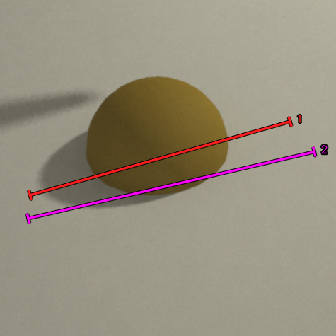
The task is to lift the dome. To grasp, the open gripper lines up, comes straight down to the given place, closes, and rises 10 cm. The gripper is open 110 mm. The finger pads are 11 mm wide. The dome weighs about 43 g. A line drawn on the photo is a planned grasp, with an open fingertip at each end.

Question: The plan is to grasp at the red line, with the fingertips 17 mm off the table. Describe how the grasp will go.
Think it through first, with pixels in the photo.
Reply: Open fingertips: [30, 195] and [290, 121]
Way in: clear.
The fingers overlap it by 6 mm from their tips.
They meet a corner or a slope.
That's too steep for friction to hold.
Answer: It slips out as the fingers close.
